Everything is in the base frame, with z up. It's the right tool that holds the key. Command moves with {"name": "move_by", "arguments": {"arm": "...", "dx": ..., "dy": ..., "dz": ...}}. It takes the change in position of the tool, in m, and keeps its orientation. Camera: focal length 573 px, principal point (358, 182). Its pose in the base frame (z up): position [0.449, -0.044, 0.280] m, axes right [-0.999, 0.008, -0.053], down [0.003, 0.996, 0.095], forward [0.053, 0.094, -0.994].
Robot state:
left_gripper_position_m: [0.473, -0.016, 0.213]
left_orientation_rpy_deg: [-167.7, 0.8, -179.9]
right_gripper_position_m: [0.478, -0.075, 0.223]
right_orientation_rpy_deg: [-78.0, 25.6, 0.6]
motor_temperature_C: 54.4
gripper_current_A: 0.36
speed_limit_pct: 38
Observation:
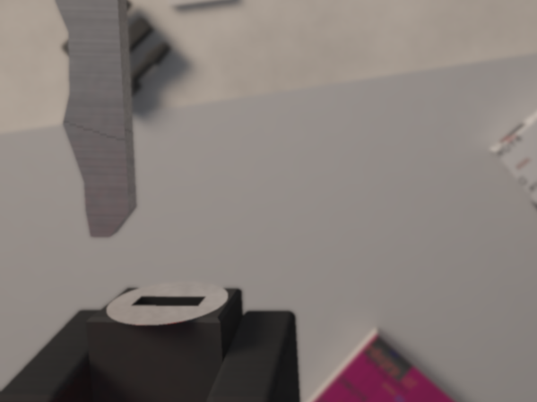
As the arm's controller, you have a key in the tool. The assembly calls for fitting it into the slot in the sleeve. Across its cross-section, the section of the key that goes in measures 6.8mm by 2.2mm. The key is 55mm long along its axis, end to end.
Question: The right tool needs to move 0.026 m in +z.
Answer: {"name": "move_by", "arguments": {"arm": "right", "dx": 0.000, "dy": 0.000, "dz": 0.026}}
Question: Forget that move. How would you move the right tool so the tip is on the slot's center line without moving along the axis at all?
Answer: {"name": "move_by", "arguments": {"arm": "right", "dx": -0.007, "dy": 0.000, "dz": 0.001}}
